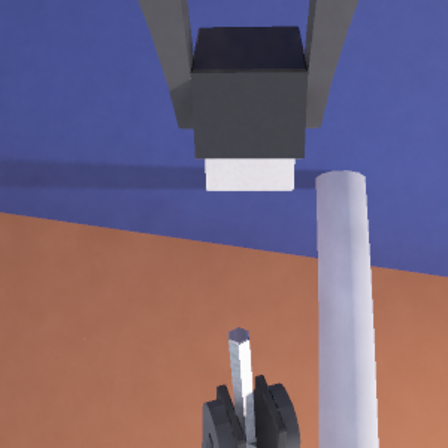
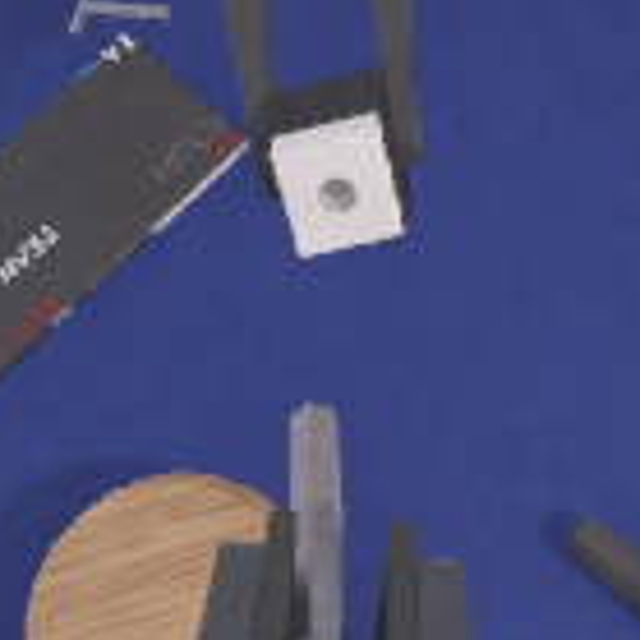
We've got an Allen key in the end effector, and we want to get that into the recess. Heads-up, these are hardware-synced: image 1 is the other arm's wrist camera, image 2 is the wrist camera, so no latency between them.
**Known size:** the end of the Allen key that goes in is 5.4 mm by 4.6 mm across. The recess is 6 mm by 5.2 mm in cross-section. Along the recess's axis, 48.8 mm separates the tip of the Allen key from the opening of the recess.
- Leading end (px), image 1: [238, 335]
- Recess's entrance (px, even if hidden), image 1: [249, 166]
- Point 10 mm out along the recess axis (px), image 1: [250, 209]
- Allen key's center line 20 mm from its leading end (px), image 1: [243, 393]
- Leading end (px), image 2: [314, 421]
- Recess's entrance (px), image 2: [337, 197]
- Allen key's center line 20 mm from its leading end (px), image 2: [316, 538]
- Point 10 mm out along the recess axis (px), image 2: [335, 227]
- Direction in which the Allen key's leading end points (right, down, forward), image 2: [0.00, -0.56, 0.83]
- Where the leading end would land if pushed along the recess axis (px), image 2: [325, 230]
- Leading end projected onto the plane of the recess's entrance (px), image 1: [234, 153]
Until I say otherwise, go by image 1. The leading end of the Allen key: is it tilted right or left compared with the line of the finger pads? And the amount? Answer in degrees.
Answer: 4° left
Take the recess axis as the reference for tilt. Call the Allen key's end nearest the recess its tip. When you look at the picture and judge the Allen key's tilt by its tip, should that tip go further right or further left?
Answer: The tip should go further right.
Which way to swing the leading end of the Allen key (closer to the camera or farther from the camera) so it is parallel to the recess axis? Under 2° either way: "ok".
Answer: ok
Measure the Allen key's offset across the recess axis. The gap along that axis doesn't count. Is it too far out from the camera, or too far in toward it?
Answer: Too far out from the camera, 4.6 mm.
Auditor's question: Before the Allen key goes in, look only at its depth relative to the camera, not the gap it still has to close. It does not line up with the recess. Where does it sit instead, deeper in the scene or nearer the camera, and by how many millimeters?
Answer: Deeper in the scene, 4.6 mm
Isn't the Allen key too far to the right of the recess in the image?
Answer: No
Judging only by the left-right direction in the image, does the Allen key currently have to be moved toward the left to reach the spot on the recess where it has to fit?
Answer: No
